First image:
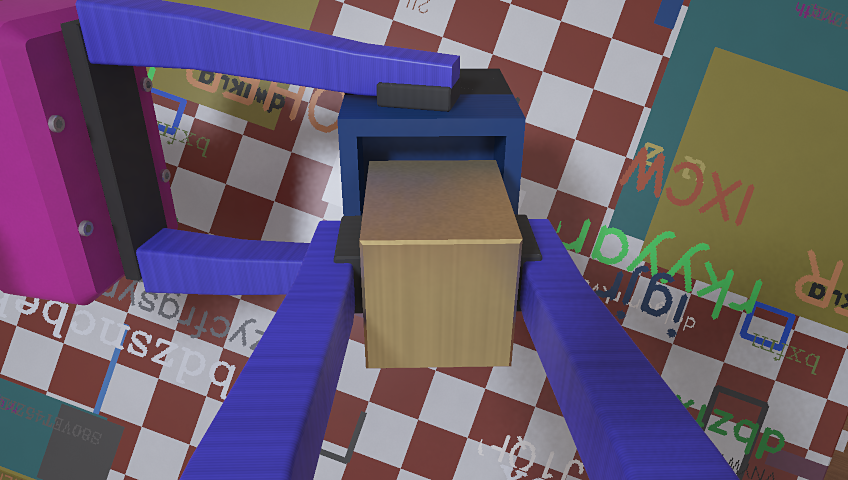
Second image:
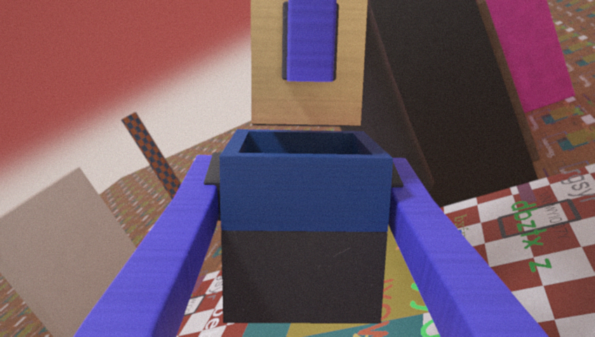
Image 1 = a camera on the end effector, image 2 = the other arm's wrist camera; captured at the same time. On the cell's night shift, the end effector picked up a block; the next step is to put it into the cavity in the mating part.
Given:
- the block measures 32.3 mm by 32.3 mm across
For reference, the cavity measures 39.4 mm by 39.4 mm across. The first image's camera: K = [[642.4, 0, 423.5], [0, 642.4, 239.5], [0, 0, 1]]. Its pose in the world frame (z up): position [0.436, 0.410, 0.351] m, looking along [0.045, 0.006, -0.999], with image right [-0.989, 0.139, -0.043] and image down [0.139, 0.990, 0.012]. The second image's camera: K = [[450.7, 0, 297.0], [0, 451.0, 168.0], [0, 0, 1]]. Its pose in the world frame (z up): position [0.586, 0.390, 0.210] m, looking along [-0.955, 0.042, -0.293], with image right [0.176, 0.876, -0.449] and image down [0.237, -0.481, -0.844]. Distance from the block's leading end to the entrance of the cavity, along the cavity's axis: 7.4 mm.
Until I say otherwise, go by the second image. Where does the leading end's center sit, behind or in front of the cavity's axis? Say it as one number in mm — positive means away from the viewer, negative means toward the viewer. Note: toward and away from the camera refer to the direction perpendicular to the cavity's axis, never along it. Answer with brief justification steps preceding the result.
The second image: leading end at (303, 119), cavity at (303, 141)
The first image: leading end at (432, 215), cavity at (431, 203)
Let g be the gap along the axis, d the offset away from the second image's camera, and s the offset to the right in the second image
s ≈ 0.0 mm
In the second image it looks 7.3 mm out along the axis: 0.98 g + 0.18 d = 7.3
In the first image it looks 0.0 mm across the axis (right is positive): 0.99 d - 0.13 s = 0.0
Solving: g = 7.4 mm, d = 0.0 mm
So: 0.0

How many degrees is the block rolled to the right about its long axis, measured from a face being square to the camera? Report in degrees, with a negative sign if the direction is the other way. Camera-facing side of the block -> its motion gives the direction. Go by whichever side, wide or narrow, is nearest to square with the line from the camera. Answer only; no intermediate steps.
+3

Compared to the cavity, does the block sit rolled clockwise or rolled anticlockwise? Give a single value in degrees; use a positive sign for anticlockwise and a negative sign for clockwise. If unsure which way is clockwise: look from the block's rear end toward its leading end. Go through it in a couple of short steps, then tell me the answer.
Across its leading end, its midline runs from (256, 118) to (350, 120)
Matched to the cavity, that would run from (256, 118) to (350, 120)
So it's rolled about 0°
So: 0

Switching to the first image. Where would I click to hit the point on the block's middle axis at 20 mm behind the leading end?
(435, 253)

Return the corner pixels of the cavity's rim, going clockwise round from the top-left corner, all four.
(356, 136), (506, 135), (497, 264), (362, 265)

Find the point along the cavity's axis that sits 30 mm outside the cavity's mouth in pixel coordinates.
(435, 258)

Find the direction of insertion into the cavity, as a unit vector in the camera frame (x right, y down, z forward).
[-0.03, -0.48, 0.88]

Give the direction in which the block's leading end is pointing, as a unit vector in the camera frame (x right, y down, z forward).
[-0.03, -0.48, 0.88]

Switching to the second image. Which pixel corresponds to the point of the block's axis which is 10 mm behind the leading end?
(304, 88)

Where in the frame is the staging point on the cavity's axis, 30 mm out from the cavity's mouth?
(305, 48)

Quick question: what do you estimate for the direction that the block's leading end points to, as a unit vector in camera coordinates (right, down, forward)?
[-0.02, 0.97, 0.24]

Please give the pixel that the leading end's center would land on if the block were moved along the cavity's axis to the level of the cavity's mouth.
(303, 141)

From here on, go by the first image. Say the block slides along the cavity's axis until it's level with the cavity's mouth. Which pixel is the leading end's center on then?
(431, 203)
